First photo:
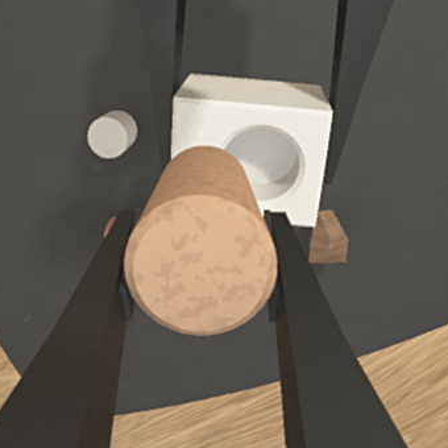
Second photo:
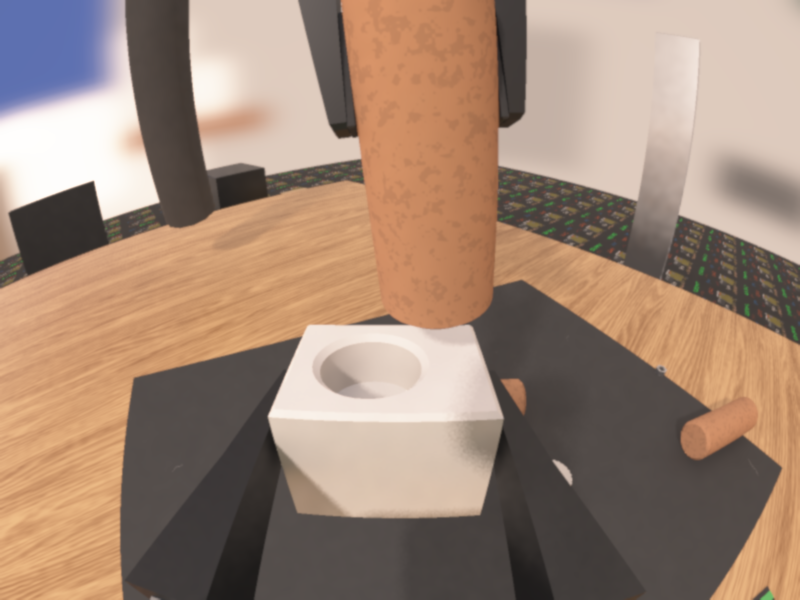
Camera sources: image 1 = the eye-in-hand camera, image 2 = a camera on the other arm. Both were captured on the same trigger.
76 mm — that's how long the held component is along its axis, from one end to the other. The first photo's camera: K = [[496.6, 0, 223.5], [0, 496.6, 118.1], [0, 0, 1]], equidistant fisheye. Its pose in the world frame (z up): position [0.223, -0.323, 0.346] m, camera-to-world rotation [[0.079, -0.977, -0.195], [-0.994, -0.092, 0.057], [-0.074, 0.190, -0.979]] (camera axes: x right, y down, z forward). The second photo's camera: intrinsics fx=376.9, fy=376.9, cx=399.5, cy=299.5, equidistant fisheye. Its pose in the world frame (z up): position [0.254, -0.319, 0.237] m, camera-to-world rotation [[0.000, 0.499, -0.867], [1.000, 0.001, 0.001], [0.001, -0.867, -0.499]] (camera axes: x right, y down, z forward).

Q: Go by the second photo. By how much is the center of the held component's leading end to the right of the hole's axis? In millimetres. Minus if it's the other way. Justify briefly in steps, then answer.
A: Tip at (437, 297), hole at (370, 362)
Gap along the axis ≈ 19.8 mm
Pushed straight in, it lands at (434, 359)
Its miss has a component of 63.8 px right
Scale that way ≈ 3.46 px/mm
Offset = 63.8 / 3.46 = 18.4 mm
Final answer: 18.4
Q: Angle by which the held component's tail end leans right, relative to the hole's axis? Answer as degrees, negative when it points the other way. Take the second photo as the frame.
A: -5
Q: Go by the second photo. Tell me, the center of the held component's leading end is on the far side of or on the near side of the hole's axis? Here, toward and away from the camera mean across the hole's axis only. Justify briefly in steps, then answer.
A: The second photo: tip at (437, 297), hole at (370, 362)
The first photo: tip at (204, 187), hole at (260, 167)
Let g be the gap along the axis, d the offset away from the second photo's camera, and s the offset to the right in the second photo
s ≈ 18.4 mm
In the second photo it looks 16.2 mm out along the axis: 0.83 g + 0.55 d - 0.06 s = 16.2
In the first photo it looks 7.4 mm out along the axis: 0.38 g + 0.92 d - 0.07 s = 7.4
Solving: g = 20.1 mm, d = 1.1 mm
Final answer: Far side
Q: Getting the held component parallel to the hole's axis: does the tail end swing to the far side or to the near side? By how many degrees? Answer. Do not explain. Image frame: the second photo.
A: 13 deg to the far side
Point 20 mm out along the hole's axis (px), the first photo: (259, 190)
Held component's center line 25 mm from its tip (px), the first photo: (203, 206)
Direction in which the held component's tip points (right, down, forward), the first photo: [-0.03, -0.07, 1.00]
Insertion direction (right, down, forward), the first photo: [0.08, -0.28, 0.96]
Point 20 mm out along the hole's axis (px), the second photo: (367, 298)
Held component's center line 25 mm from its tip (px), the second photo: (433, 211)
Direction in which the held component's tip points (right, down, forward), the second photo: [0.09, 0.79, 0.60]
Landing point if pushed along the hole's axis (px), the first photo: (210, 165)
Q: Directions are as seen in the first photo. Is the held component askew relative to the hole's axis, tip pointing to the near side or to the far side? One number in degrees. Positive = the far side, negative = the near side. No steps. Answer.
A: 13
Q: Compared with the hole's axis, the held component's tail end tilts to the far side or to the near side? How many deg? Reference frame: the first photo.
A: 13 deg to the near side
